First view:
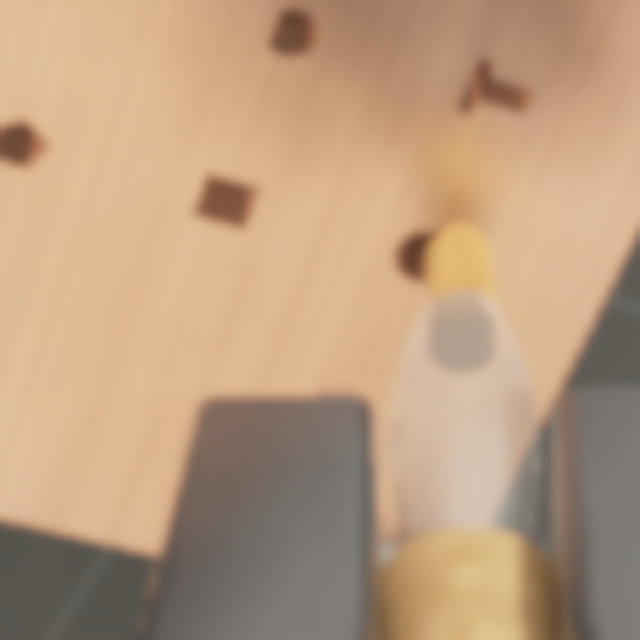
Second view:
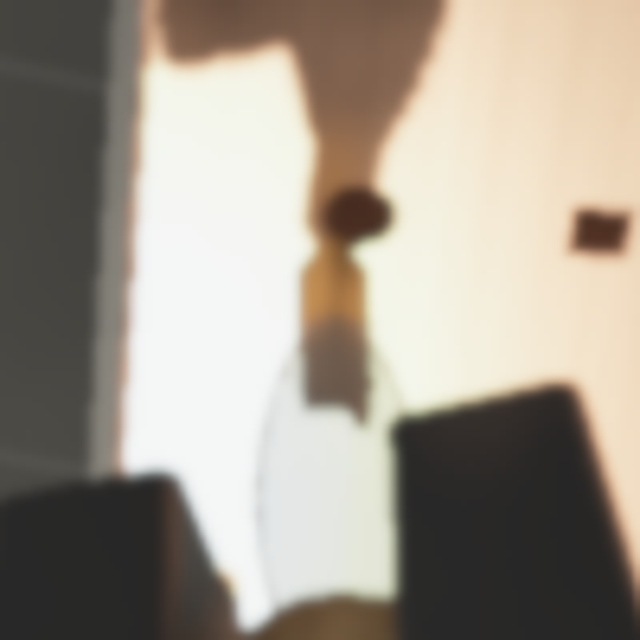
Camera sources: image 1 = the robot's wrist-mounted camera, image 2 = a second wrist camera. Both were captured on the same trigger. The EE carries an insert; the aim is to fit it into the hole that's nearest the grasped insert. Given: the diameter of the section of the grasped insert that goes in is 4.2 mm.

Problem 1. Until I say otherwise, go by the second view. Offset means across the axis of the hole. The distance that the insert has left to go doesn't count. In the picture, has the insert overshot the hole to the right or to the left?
It has overshot to the left.
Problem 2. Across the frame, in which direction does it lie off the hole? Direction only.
left
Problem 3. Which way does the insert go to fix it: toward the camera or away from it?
Toward the camera, 2.3 mm.
